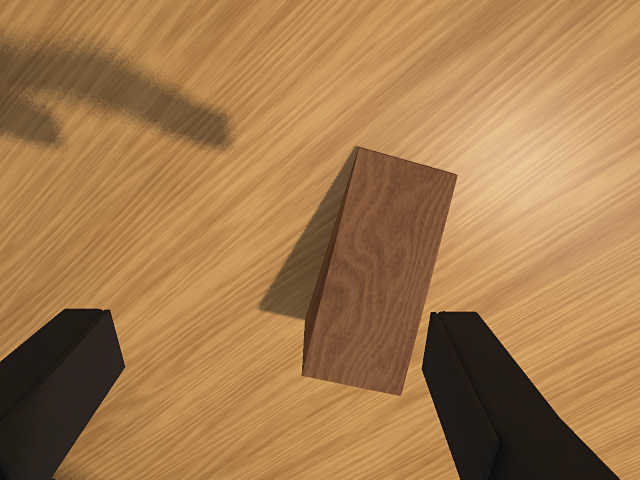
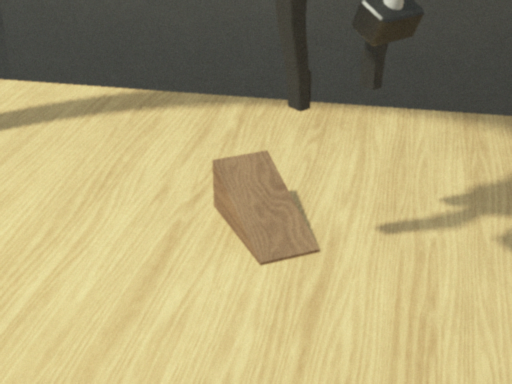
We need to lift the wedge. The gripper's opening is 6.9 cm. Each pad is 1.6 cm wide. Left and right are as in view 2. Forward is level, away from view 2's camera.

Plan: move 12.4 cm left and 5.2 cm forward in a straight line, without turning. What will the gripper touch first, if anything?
Nothing
